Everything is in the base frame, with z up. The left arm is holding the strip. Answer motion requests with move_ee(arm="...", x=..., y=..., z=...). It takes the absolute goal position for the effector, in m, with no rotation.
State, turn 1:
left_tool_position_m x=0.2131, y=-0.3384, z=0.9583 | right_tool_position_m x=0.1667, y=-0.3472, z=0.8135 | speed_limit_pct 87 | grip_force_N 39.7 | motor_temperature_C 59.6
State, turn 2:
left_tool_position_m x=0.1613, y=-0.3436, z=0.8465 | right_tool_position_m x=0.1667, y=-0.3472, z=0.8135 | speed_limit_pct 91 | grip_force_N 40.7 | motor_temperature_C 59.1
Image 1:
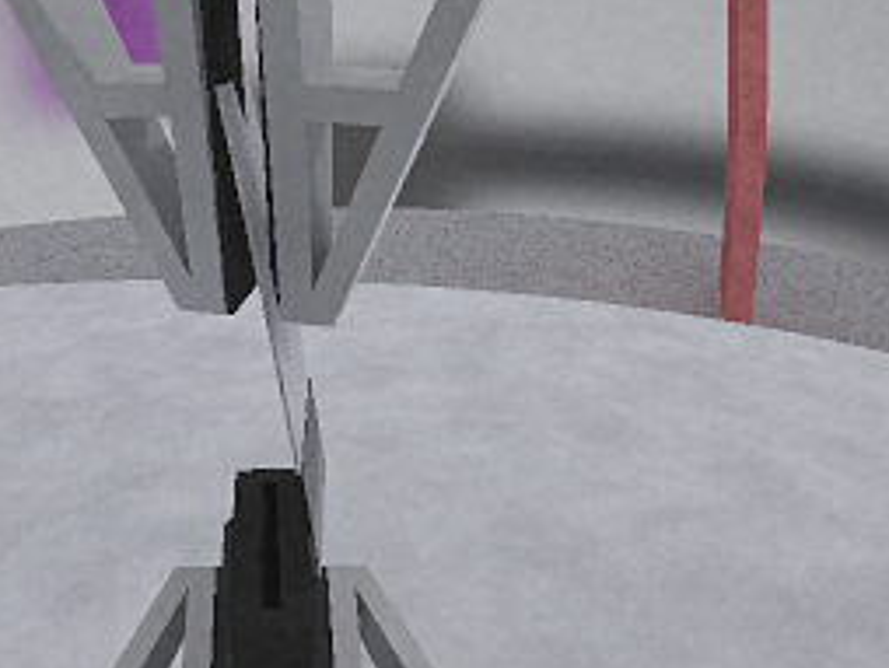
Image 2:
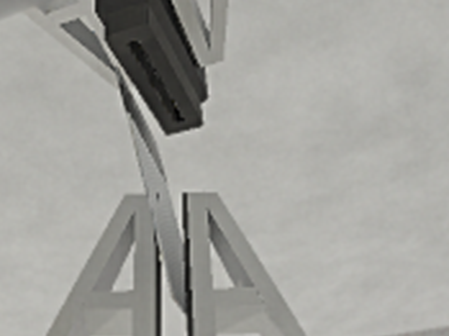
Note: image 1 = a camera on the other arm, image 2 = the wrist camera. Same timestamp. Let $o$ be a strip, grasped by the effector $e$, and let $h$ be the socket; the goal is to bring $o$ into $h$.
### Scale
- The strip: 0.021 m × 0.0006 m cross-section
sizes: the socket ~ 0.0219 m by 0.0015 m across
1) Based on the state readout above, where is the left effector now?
x=0.1613, y=-0.3436, z=0.8465

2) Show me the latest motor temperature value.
59.1 C

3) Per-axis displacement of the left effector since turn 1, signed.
x=-0.0518, y=-0.0052, z=-0.1118
